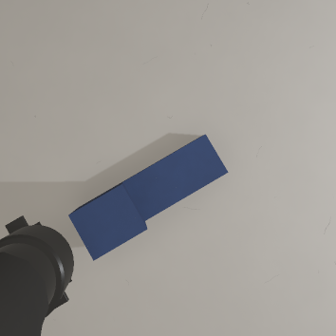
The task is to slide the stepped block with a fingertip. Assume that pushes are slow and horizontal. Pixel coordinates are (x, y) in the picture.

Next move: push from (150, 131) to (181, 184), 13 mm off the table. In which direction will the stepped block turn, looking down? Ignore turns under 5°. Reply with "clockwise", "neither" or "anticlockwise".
clockwise
